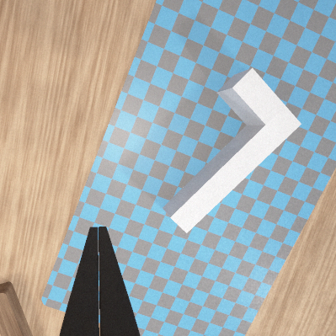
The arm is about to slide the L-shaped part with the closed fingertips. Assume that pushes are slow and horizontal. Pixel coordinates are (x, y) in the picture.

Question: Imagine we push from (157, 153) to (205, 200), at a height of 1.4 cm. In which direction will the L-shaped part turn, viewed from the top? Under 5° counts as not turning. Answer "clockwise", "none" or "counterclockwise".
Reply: counterclockwise
